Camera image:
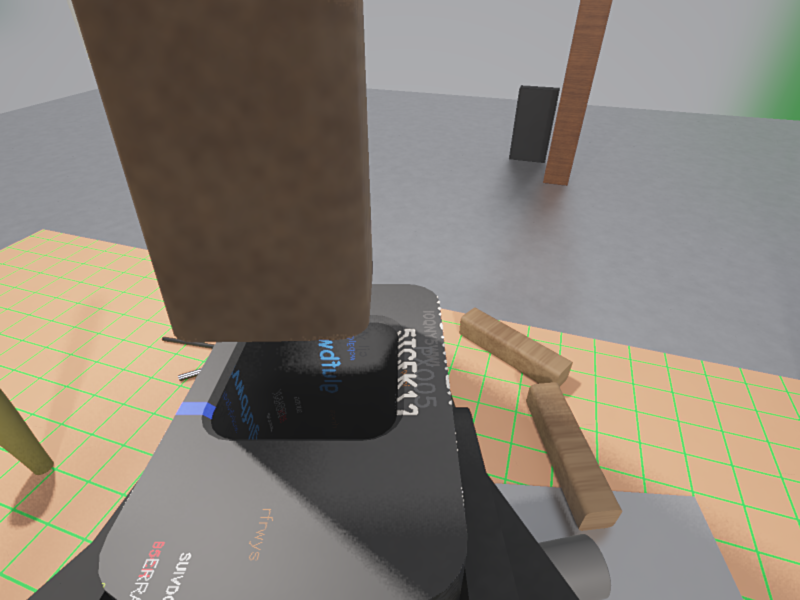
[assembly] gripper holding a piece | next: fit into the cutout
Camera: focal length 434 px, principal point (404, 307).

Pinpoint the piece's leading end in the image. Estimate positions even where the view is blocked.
(286, 294)
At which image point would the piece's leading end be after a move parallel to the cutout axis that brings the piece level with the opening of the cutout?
(296, 350)
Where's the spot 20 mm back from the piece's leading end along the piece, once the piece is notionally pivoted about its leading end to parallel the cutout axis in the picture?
(262, 164)
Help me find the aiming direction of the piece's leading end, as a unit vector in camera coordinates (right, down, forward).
[0.00, 0.87, 0.49]
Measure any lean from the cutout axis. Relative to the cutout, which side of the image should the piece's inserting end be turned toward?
Right
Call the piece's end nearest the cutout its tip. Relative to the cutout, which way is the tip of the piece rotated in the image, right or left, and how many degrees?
Left, 1.7 degrees
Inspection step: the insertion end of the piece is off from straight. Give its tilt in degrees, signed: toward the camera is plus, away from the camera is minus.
5.2°
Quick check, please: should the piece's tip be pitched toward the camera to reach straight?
No
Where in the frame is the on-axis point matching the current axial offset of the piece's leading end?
(305, 309)
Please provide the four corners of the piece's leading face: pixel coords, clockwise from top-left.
(227, 261), (373, 259), (368, 339), (160, 343)
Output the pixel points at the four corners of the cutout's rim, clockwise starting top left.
(254, 318), (399, 318), (396, 434), (198, 434)
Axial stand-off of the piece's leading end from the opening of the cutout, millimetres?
11.4 mm
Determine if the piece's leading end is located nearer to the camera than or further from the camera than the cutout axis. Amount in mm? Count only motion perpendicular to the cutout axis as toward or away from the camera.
5.2 mm further
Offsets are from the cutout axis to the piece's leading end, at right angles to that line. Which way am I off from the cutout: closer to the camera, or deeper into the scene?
Deeper into the scene.
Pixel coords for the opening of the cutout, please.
(314, 367)
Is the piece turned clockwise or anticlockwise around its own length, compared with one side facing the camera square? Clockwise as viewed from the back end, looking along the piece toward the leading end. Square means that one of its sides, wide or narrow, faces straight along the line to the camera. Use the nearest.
clockwise
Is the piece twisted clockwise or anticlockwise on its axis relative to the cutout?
anticlockwise
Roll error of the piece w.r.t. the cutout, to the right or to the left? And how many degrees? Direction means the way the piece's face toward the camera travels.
1.9° right
